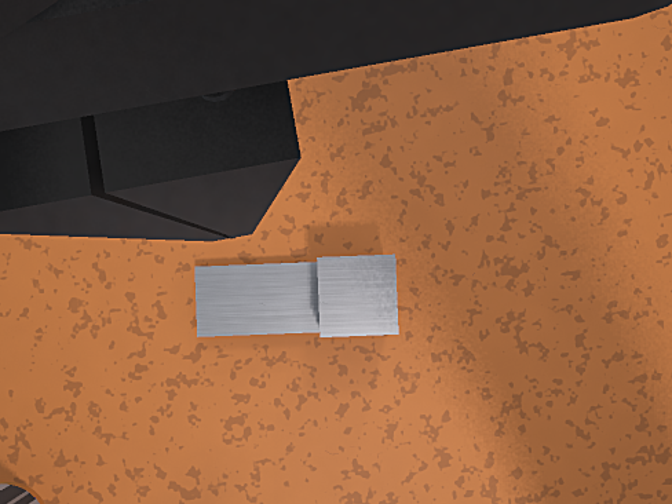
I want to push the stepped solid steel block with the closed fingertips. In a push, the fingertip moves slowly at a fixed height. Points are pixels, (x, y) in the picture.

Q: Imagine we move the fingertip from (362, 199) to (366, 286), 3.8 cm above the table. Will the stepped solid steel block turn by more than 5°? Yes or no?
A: Yes
